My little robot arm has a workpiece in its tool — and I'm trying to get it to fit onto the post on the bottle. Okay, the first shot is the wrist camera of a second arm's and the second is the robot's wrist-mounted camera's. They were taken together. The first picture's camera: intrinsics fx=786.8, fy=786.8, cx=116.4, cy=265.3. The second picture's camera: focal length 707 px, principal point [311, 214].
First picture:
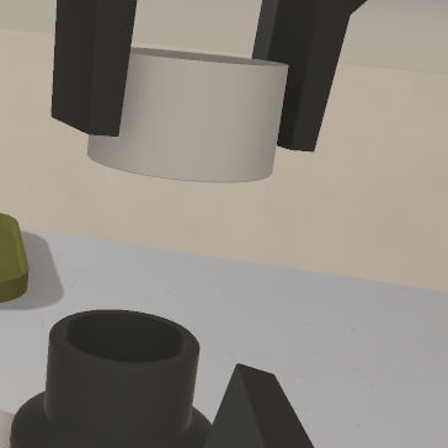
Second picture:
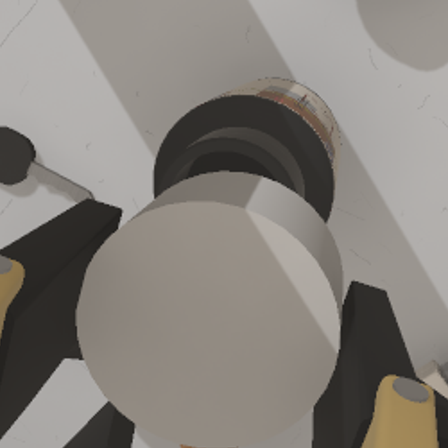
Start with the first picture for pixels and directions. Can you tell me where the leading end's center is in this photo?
[178, 162]
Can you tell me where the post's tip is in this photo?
[125, 335]
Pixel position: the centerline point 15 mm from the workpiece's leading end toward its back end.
[186, 94]
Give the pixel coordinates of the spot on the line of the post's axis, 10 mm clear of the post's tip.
[128, 296]
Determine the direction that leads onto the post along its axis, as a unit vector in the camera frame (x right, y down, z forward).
[-0.09, 0.95, 0.30]
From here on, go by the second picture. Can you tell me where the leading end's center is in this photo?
[232, 279]
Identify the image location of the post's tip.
[226, 210]
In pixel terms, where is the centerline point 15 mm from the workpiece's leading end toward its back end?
[217, 310]
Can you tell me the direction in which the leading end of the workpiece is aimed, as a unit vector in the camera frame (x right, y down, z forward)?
[0.06, -0.25, 0.97]
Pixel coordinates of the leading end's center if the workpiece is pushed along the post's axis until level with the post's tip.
[262, 222]
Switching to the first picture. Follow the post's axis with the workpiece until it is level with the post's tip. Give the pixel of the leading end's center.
[159, 332]
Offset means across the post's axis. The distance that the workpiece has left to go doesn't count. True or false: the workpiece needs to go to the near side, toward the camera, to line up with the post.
True
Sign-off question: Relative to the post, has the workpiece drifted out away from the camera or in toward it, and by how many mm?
Out away from the camera, 4.4 mm
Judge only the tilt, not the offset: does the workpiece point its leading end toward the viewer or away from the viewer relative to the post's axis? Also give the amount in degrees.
0°
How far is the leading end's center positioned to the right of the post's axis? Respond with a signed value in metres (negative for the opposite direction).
+0.0081
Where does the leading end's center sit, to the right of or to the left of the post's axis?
right
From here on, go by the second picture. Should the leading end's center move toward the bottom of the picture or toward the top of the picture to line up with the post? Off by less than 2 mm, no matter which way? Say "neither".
up
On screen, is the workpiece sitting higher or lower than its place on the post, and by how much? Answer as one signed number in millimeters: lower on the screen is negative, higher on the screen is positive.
-2.8 mm
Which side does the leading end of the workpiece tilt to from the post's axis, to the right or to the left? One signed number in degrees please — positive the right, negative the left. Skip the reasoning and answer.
0
